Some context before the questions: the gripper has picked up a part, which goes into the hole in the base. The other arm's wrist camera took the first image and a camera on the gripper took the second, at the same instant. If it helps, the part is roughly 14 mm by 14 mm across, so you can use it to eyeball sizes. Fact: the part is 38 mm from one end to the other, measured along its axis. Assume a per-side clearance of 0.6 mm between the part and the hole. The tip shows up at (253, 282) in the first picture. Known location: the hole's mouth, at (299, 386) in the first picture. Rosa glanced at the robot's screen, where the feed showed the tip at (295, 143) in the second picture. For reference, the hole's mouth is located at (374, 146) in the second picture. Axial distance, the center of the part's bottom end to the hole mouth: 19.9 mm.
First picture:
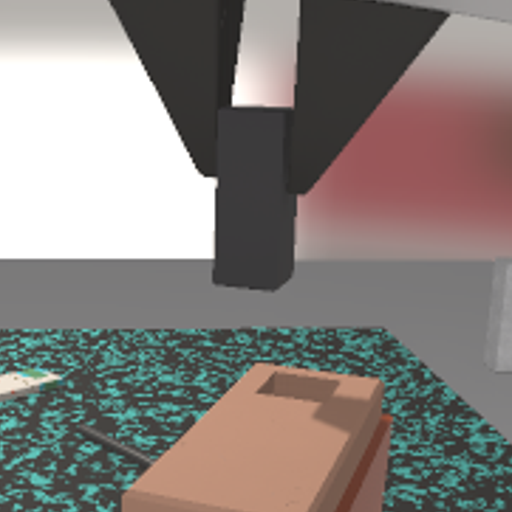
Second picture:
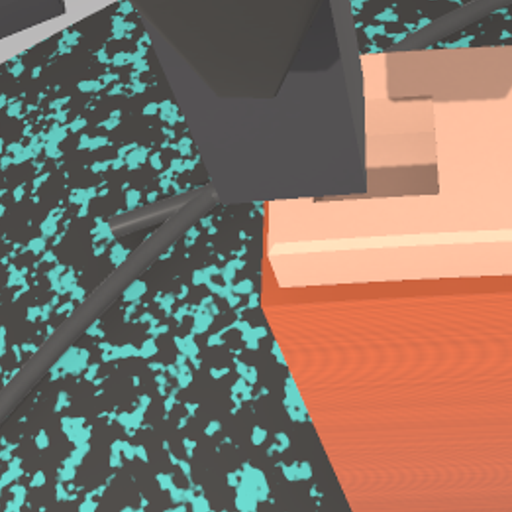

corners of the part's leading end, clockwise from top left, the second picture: (235, 99), (359, 87), (361, 191), (229, 202)
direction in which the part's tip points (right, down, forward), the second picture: [0.13, 0.30, 0.94]
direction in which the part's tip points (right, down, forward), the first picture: [-0.02, 0.97, 0.23]
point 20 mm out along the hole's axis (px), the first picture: (305, 295)
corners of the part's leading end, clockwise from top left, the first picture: (215, 285), (234, 273), (289, 279), (274, 291)
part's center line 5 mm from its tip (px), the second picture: (287, 112)
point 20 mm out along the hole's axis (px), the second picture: (356, 39)

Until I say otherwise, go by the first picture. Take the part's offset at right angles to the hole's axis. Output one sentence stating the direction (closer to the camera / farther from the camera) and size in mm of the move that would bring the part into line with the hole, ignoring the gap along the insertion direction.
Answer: Move it 9 mm closer to the camera.

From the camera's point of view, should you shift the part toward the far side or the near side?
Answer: The near side
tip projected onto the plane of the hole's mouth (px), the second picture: (323, 241)
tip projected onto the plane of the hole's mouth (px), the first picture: (249, 369)
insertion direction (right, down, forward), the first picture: [-0.01, 0.97, 0.23]

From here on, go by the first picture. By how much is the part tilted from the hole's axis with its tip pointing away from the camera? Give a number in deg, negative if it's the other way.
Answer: 0
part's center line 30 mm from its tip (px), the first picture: (259, 143)
